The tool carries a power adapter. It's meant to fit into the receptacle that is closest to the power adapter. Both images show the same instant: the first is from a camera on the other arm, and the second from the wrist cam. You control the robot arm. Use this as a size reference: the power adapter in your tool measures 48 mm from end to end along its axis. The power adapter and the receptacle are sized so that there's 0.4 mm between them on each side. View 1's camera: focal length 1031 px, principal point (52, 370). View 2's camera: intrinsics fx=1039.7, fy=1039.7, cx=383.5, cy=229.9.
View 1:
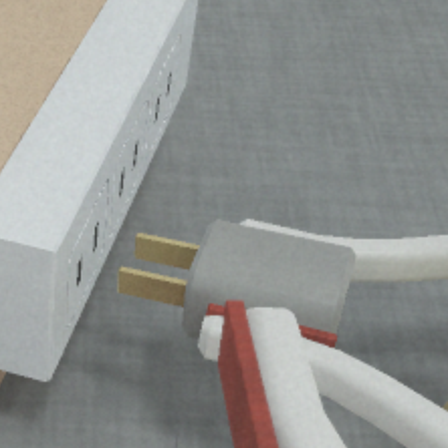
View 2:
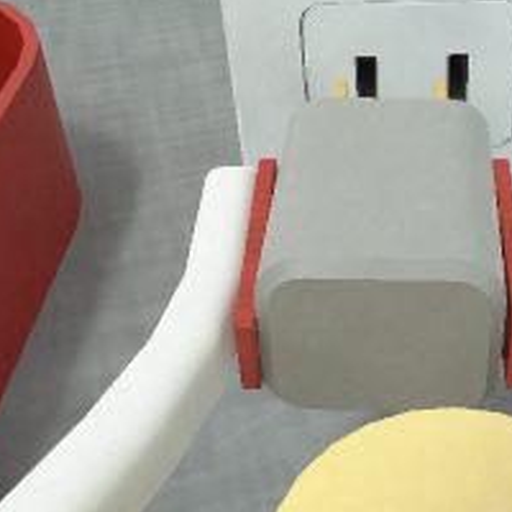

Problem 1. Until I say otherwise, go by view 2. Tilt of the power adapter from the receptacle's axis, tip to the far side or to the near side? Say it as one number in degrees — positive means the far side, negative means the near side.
+3

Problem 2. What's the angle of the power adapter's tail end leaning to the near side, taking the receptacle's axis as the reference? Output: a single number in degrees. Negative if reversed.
+3

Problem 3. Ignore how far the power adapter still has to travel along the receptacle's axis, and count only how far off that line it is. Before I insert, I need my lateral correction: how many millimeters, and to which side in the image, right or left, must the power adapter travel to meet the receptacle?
2.9 mm, right

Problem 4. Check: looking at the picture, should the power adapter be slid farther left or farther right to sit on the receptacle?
Farther right
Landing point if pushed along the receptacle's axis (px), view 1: (84, 251)
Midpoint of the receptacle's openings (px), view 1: (87, 254)

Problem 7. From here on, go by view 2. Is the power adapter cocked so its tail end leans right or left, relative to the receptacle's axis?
Left
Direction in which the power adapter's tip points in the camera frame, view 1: [-0.94, -0.24, 0.25]
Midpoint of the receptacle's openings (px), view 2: (411, 79)
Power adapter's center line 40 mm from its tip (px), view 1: (307, 301)
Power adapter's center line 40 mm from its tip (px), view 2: (382, 297)

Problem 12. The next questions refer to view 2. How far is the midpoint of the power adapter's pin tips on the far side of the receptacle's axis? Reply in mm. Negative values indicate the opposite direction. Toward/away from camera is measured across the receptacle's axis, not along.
-3.2
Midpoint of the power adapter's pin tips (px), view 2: (391, 99)
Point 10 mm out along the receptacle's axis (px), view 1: (129, 264)
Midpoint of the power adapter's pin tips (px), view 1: (127, 262)
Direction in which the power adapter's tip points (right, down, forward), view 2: [0.03, -0.60, 0.80]
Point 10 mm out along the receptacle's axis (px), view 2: (413, 119)
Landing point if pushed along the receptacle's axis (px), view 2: (390, 60)

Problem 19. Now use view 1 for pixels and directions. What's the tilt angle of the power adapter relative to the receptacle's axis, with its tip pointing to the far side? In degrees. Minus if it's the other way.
+3

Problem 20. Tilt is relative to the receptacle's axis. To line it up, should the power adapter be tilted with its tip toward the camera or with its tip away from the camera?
Tilt it 3° with its tip toward the camera.
